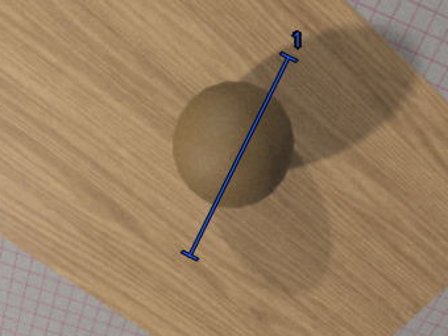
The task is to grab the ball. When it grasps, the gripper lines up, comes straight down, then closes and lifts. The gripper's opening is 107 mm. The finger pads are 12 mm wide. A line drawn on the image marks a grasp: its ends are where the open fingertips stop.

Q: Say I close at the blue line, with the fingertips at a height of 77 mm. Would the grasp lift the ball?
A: No.
